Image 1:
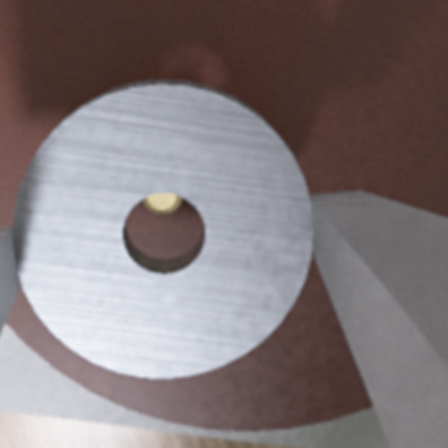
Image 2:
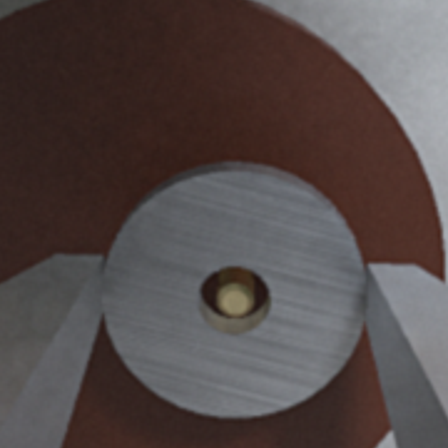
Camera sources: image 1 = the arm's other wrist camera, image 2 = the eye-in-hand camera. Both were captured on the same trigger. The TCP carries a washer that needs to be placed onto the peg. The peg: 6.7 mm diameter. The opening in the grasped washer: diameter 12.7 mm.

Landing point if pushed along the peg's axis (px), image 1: (165, 218)
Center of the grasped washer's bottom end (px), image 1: (165, 220)
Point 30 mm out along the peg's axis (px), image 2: (233, 379)
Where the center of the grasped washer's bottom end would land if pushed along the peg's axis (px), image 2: (234, 283)
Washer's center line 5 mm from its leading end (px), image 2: (234, 296)
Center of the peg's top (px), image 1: (161, 195)
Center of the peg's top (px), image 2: (235, 302)
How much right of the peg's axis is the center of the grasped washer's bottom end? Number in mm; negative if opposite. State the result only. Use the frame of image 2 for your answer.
-0.2
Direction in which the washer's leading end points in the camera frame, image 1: [-0.05, -0.10, 0.99]
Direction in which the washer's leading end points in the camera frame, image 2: [0.02, -0.35, 0.94]
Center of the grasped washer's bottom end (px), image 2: (234, 286)
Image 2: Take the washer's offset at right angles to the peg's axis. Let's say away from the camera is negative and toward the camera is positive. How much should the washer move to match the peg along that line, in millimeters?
-3.7 mm
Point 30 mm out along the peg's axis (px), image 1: (155, 258)
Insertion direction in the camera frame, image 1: [-0.04, -0.09, 0.99]
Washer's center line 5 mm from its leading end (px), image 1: (164, 230)
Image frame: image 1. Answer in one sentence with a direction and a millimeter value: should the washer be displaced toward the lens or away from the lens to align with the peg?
It should be displaced 3.6 mm toward the lens.
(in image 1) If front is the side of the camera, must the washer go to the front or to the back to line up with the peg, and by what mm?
To the front, 3.6 mm.
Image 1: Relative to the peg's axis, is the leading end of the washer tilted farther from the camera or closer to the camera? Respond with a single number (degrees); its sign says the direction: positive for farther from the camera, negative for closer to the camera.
-0.3
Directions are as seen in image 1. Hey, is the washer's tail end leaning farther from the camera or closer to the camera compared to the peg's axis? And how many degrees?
0.3° farther
